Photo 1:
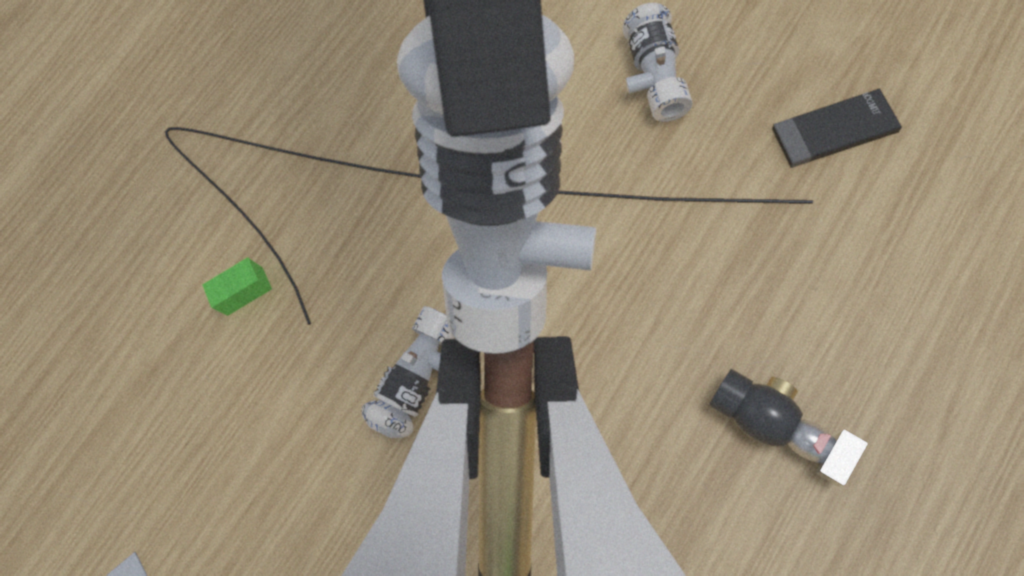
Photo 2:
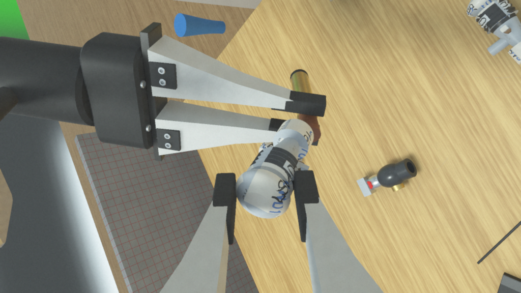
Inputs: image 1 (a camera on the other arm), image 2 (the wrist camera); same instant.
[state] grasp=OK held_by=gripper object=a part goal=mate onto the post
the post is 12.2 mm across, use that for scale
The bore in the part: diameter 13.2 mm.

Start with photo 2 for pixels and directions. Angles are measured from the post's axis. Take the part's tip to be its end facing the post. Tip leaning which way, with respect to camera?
Away from the camera.
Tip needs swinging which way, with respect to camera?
Toward the camera.
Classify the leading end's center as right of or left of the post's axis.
left
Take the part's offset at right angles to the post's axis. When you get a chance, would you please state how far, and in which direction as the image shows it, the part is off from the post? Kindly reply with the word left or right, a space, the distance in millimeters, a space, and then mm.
left 9.3 mm
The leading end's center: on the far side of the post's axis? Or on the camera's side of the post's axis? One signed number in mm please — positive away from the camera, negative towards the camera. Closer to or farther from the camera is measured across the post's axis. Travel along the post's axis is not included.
-6.2
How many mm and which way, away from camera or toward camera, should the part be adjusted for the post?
6.2 mm away from the camera.
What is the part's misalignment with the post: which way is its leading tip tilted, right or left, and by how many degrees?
Right, 20 degrees
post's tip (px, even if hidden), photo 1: [509, 314]
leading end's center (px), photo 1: [496, 316]
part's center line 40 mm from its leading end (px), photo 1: [490, 167]
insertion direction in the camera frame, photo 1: [-0.02, 0.93, 0.37]
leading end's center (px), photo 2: [296, 134]
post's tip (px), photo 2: [311, 135]
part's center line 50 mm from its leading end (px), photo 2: [269, 181]
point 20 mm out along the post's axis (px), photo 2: [315, 154]
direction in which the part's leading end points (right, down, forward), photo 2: [0.36, -0.52, 0.77]
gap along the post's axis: 4.3 mm
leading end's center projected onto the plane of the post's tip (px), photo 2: [296, 130]
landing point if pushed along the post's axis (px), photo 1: [496, 333]
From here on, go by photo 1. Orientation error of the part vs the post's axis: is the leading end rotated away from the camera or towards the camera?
away
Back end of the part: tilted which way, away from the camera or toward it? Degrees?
Toward the camera, 22°
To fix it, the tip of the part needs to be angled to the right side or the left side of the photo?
It needs to be angled to the left side.
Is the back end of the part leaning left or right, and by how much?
Left, 2°
